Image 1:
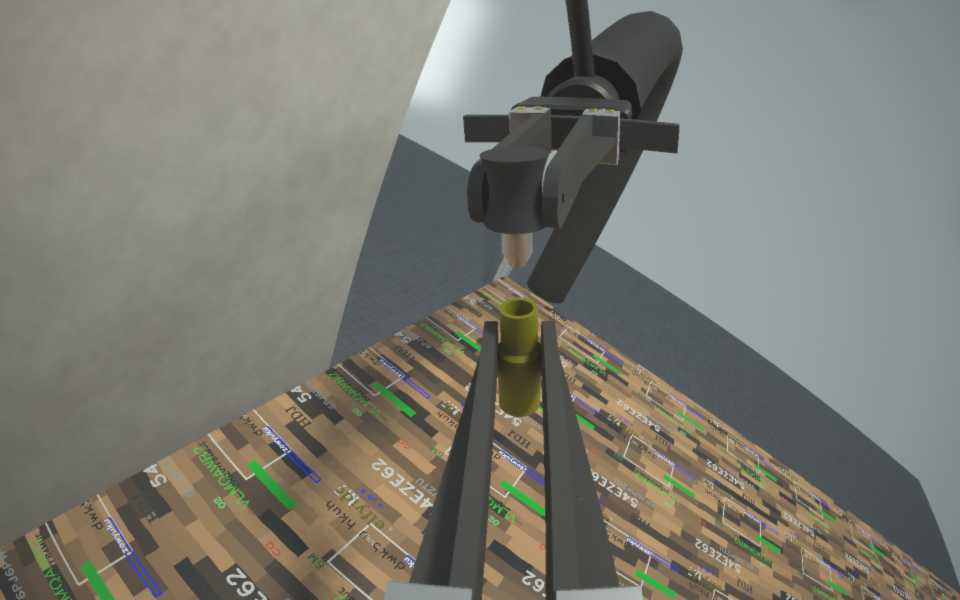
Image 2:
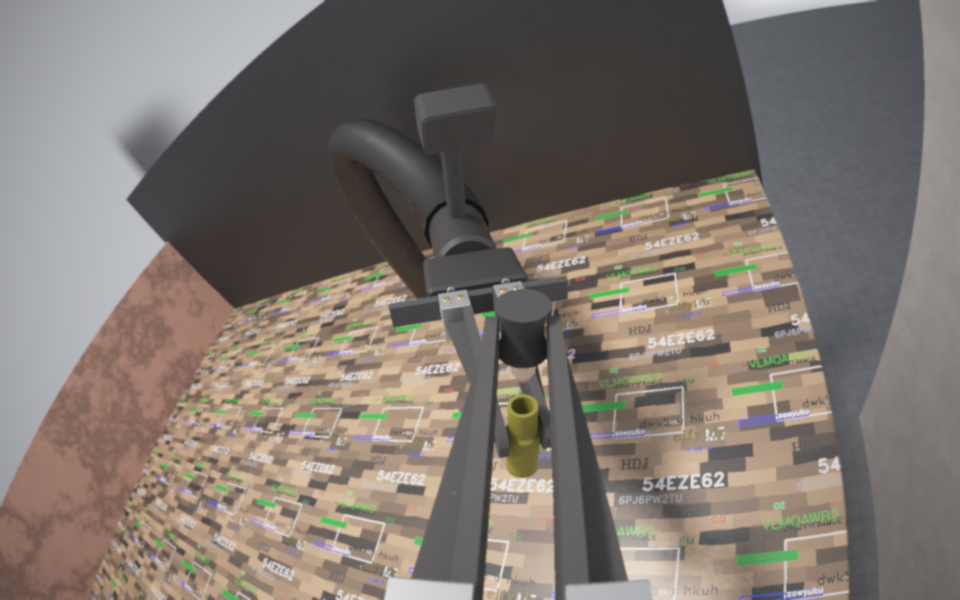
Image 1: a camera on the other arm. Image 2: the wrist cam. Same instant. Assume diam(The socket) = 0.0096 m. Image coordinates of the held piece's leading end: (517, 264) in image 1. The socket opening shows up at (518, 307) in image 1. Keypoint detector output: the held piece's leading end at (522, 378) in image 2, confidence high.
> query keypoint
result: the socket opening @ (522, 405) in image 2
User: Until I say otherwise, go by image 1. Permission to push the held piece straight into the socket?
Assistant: Yes. It's lined up and straight, so guide it straight in.
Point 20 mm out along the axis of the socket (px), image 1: (517, 251)
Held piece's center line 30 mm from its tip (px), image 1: (514, 168)
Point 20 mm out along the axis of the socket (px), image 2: (522, 370)
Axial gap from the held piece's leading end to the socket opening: 16 mm
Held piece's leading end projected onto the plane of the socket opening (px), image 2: (522, 405)
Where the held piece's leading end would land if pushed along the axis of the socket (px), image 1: (518, 307)
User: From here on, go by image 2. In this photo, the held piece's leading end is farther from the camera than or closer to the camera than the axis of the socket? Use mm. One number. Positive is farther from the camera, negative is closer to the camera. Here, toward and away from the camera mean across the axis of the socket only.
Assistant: 0
